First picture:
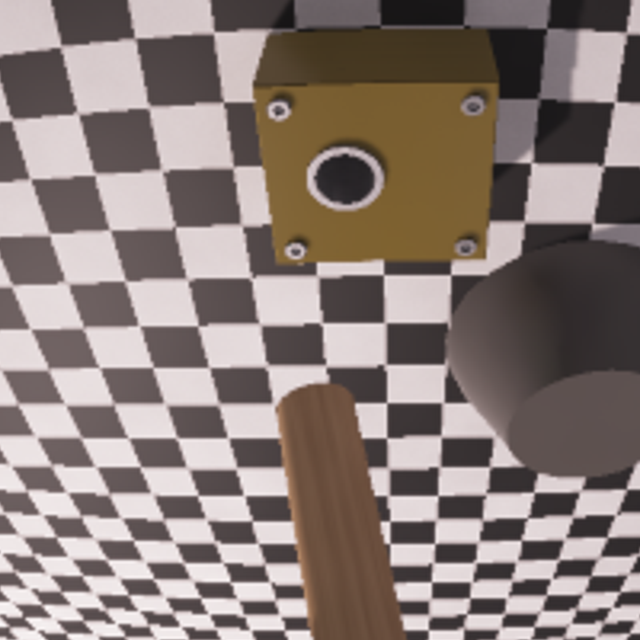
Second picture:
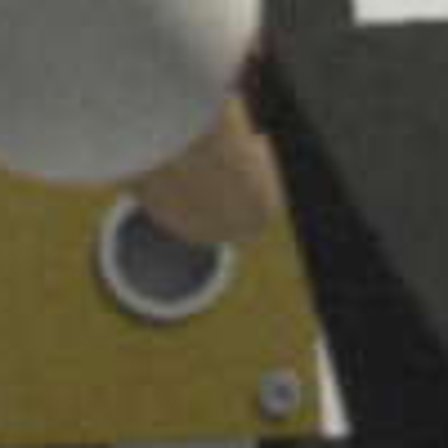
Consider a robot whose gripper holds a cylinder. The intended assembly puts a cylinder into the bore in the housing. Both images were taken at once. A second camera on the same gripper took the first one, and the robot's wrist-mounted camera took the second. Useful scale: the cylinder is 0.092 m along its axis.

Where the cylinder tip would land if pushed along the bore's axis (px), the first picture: (332, 187)

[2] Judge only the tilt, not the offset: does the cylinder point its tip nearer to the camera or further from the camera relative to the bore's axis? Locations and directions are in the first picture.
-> Nearer
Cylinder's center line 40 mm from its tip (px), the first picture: (356, 624)
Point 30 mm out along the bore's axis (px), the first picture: (339, 265)
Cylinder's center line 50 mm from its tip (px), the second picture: (106, 37)
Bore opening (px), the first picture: (344, 179)
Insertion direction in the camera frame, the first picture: [-0.02, -0.74, 0.67]
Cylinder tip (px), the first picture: (315, 407)
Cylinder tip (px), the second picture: (216, 173)
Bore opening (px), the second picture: (166, 248)

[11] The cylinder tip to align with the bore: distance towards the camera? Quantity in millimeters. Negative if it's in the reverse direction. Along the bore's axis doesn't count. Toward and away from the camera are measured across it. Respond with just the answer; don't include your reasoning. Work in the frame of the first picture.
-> 2.4

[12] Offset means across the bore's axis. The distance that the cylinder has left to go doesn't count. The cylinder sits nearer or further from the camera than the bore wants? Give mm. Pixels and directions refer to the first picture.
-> Further, 2.4 mm.
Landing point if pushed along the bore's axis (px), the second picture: (187, 231)
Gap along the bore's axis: 64.4 mm
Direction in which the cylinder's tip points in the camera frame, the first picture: [-0.21, -0.77, 0.61]
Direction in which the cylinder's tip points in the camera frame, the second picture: [0.24, 0.30, 0.93]

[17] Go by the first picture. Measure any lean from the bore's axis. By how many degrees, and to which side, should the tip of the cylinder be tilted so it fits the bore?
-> 11° to the right

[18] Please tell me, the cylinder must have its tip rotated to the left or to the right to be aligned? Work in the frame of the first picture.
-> To the right.
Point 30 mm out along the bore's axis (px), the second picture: (174, 229)

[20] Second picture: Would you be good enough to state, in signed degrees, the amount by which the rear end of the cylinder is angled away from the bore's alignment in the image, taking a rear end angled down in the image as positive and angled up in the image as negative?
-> -3°
